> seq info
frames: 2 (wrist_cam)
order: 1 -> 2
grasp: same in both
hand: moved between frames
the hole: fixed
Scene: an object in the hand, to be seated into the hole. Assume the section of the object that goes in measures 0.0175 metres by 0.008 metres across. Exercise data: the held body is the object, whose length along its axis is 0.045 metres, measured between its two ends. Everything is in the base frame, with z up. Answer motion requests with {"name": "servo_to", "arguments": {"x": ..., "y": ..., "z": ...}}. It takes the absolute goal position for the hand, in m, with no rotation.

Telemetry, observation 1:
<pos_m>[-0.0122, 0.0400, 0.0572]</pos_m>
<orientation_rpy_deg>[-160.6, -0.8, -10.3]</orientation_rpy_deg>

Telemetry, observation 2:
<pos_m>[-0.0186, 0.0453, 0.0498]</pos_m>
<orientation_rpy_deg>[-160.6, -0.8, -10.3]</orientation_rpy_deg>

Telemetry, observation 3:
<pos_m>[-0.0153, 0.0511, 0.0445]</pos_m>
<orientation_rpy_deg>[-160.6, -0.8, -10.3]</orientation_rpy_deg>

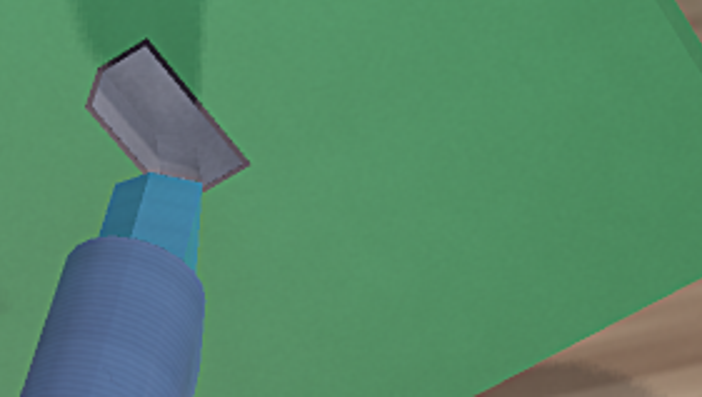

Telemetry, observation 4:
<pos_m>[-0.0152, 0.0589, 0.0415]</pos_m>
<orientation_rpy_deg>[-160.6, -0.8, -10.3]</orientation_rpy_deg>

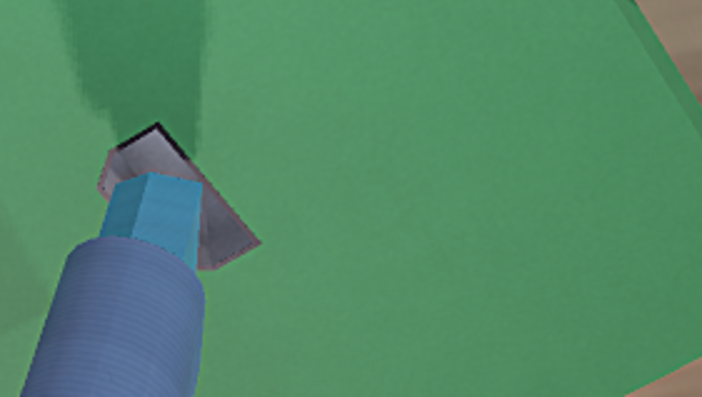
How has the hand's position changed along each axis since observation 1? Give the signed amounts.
[-0.0030, 0.0189, -0.0157]
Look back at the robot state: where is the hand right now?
[-0.0152, 0.0589, 0.0415]
